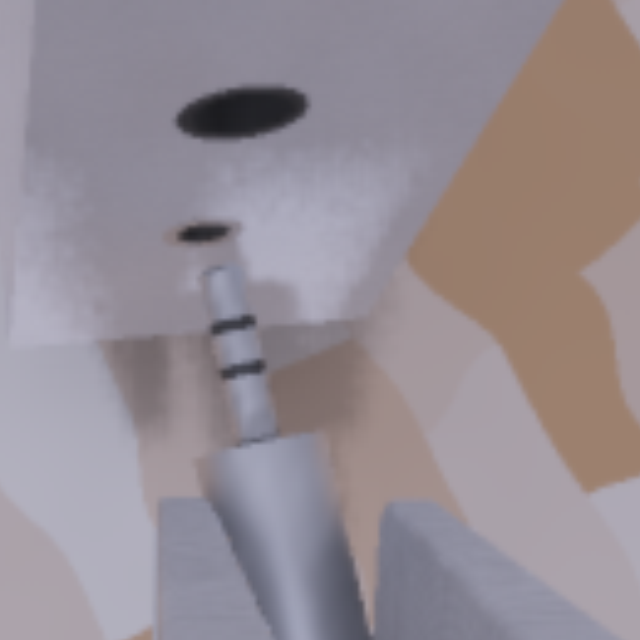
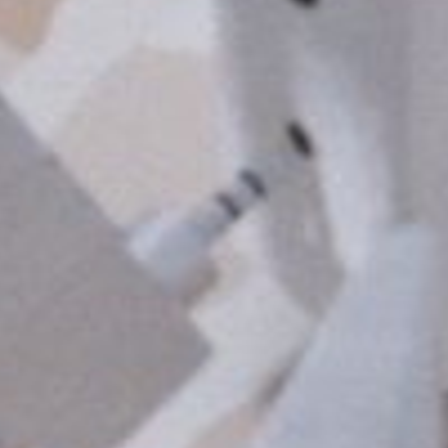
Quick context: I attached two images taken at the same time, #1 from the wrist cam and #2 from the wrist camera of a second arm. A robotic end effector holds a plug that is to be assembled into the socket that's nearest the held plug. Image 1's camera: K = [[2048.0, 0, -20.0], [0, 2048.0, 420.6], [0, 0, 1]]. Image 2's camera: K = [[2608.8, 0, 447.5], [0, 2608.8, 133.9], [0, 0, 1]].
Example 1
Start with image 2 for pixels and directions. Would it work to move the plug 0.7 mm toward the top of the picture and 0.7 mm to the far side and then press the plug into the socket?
No. Tilt the plug's rear end 11.6° toward the top of the picture and 3.3° to the near side, pivoting on its tip. Then make that move, and slide it straight in.
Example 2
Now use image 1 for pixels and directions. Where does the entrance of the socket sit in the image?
(203, 232)
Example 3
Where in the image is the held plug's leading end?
(219, 267)
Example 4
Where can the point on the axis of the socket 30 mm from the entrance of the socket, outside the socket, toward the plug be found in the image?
(251, 616)
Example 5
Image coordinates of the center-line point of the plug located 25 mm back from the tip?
(290, 586)
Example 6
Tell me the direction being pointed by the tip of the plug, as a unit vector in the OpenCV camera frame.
[-0.20, -0.98, 0.08]
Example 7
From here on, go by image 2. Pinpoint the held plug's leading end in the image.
(283, 157)
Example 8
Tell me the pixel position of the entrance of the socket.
(300, 139)
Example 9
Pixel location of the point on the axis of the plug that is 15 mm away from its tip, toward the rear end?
(176, 252)
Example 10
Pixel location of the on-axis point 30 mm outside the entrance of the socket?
(52, 277)
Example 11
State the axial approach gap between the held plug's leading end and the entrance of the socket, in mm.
2.9 mm
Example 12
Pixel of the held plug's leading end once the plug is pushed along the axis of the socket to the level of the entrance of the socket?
(306, 144)
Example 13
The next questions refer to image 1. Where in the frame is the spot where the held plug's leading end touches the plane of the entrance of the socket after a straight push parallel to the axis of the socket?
(215, 231)
